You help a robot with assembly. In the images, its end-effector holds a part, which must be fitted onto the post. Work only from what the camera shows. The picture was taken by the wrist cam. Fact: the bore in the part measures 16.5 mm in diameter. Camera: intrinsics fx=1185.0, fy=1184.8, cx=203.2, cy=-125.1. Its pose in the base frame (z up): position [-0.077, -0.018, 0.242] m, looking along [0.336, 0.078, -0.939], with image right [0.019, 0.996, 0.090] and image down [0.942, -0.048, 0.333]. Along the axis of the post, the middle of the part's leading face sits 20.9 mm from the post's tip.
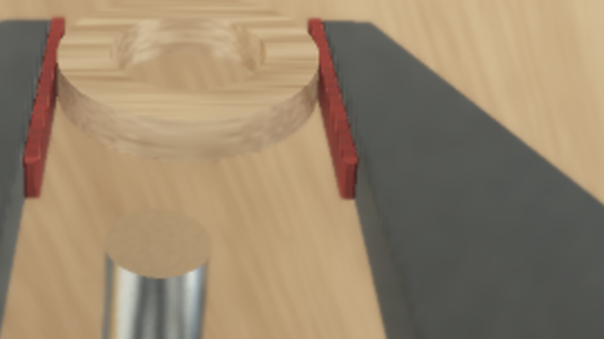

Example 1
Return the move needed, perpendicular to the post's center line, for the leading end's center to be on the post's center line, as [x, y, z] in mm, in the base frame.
[-0.2, -2.0, -2.1]

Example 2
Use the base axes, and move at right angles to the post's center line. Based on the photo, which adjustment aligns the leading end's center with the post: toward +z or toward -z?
-z

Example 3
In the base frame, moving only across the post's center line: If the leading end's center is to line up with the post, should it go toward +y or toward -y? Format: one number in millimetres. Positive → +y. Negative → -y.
-2.0

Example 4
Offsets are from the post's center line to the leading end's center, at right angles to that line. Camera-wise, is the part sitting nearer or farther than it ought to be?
nearer

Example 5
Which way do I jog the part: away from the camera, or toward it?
away

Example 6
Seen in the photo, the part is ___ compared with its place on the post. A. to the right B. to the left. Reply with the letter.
A

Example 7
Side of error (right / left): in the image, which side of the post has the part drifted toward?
Right

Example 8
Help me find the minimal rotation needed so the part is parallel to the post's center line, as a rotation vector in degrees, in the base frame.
[0, 1, -2]

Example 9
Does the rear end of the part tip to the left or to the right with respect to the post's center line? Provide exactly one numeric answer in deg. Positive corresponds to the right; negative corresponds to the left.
-3

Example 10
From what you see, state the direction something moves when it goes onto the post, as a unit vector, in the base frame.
[1.00, -0.08, -0.02]
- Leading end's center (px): (187, 90)
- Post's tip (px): (158, 242)
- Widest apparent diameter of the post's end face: 108 px
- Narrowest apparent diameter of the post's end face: 68 px
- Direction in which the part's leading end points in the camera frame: [-0.02, 0.94, 0.34]
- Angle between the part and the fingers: 90°
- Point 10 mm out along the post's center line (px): (162, 167)
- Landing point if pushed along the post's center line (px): (176, 253)
